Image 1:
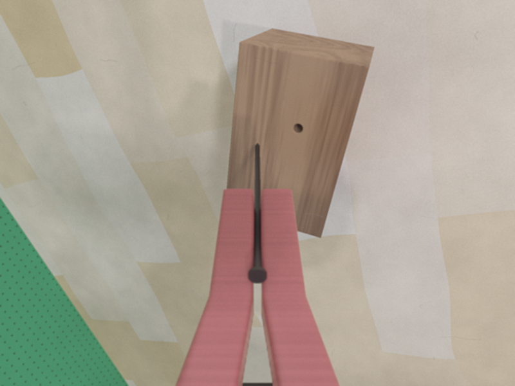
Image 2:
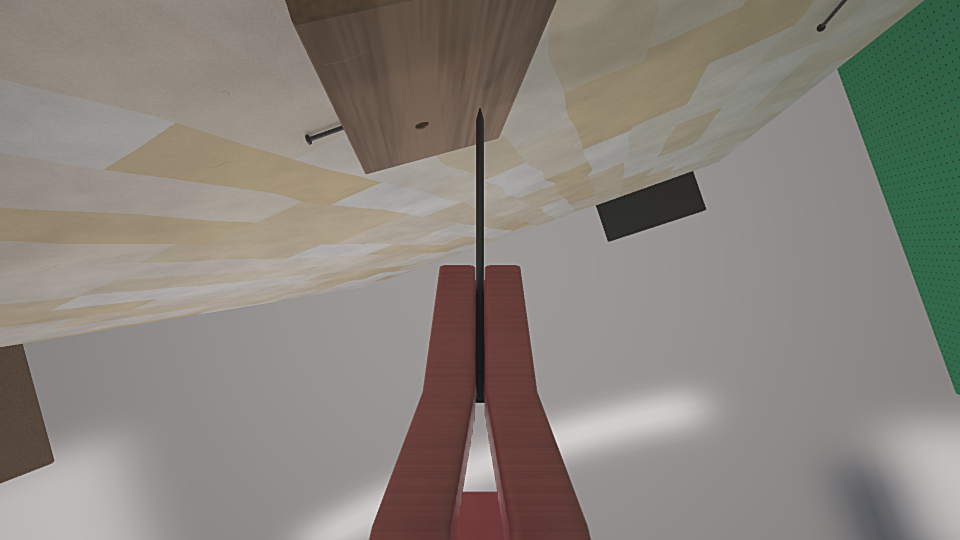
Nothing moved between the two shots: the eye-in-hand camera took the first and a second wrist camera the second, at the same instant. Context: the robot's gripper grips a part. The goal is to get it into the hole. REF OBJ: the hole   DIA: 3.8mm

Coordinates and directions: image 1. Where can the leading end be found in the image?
(257, 143)

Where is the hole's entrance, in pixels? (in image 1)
(297, 128)

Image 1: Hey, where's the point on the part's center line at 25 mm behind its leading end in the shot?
(257, 172)

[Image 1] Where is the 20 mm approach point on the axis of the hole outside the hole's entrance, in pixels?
(285, 148)

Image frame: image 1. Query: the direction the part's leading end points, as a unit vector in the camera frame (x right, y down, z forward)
[0.00, -0.53, 0.85]

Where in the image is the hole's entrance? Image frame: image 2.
(422, 125)

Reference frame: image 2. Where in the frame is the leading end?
(479, 108)

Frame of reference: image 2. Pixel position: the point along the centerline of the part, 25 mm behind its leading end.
(479, 202)

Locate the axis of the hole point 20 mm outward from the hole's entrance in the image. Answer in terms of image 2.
(444, 193)

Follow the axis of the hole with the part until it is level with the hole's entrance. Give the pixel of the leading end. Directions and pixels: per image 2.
(476, 96)

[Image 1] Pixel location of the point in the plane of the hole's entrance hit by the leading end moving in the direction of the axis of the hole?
(259, 140)

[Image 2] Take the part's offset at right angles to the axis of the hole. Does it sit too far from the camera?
No.

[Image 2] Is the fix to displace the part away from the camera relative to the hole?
Yes

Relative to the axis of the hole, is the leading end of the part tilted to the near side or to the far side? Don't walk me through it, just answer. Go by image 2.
Far side

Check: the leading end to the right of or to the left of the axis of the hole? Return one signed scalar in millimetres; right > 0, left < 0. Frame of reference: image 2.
16

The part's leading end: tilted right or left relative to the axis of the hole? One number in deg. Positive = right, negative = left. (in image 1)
-17.8

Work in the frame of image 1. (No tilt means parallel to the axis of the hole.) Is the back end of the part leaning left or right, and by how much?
Right, 17.8°
